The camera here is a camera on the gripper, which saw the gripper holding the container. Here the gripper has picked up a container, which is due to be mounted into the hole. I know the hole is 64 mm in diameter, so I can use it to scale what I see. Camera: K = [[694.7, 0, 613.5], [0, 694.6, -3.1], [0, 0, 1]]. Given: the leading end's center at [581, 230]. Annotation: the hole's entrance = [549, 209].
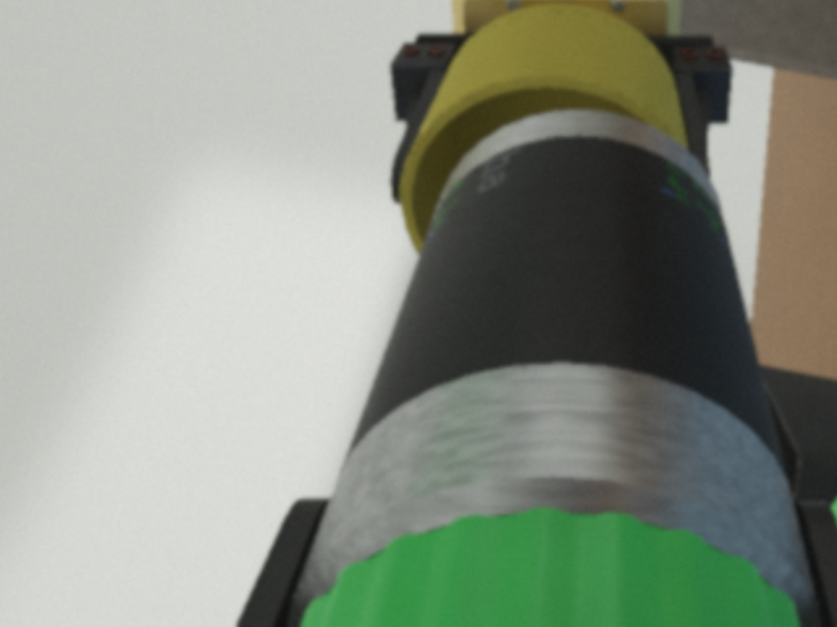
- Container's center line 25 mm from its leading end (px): [576, 320]
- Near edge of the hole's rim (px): [558, 87]
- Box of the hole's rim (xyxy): [411, 88, 685, 314]
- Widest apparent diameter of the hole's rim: 274 px
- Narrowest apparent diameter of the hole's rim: 227 px
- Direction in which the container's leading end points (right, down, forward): [-0.01, -0.35, 0.94]
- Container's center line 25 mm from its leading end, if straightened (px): [577, 320]
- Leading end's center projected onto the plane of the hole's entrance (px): [582, 197]
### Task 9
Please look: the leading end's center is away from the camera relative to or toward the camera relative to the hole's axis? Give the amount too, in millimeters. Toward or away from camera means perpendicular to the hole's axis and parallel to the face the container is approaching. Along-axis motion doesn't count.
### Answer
Toward, 4.0 mm
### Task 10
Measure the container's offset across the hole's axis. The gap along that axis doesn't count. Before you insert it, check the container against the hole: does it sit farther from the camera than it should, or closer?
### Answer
Closer
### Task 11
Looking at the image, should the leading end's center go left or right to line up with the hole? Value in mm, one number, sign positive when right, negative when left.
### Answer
-7.5
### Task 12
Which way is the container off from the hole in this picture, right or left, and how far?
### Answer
Right, 7.5 mm
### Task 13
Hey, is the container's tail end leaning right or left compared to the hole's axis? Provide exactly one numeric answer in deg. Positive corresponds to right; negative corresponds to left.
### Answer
0
